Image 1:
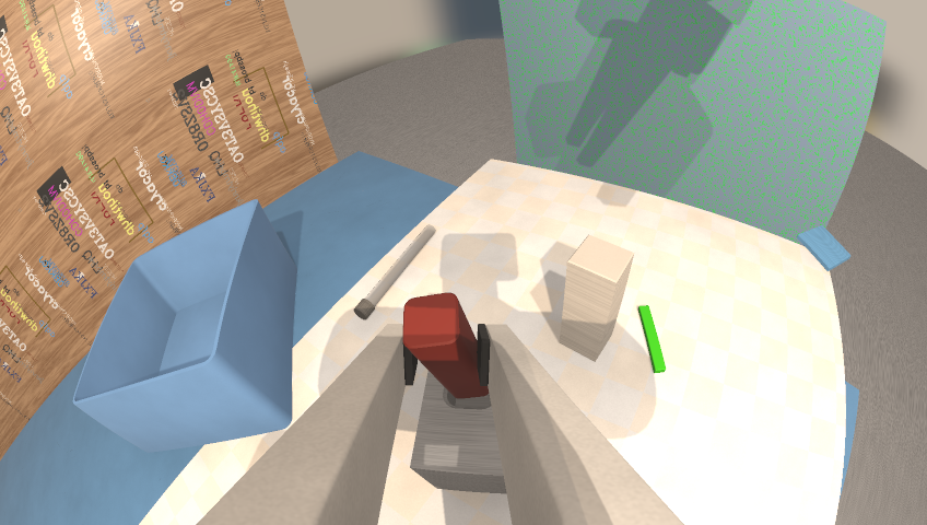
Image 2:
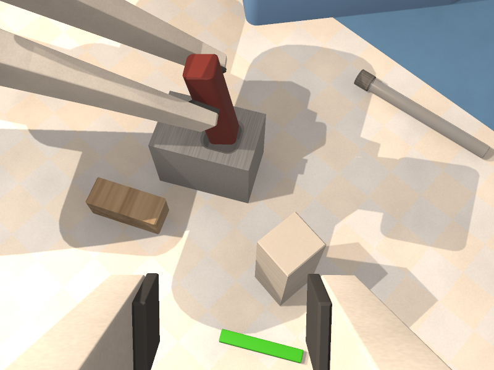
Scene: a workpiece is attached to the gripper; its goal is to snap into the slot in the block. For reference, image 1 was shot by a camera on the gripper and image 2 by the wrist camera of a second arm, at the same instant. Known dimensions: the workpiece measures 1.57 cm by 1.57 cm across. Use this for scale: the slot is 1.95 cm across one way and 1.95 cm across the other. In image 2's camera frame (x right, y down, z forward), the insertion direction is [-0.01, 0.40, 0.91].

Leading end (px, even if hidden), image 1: (470, 379)
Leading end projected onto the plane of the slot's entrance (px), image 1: (471, 381)
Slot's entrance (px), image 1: (471, 384)
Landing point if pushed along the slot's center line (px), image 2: (224, 134)
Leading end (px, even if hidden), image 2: (224, 133)

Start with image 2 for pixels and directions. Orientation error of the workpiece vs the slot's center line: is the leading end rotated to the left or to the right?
Right

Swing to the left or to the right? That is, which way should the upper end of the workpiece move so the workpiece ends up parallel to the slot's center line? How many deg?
Right, 9°

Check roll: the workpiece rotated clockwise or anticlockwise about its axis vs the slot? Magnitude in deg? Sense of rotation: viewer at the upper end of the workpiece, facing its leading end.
Anticlockwise, 8°

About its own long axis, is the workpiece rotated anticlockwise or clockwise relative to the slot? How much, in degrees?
Anticlockwise, 8°

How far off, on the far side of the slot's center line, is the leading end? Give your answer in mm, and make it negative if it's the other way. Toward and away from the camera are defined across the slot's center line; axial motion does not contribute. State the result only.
-0.4
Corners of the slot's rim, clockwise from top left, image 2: (210, 115), (243, 123), (234, 153), (200, 144)
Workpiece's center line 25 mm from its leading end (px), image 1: (456, 359)
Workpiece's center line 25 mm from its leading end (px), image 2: (214, 106)
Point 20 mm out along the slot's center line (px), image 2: (221, 116)
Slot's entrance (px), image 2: (222, 134)
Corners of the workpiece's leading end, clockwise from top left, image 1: (452, 365), (486, 361), (489, 394), (454, 398)

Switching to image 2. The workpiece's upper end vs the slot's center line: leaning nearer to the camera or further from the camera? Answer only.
Further
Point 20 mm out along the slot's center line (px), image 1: (463, 360)
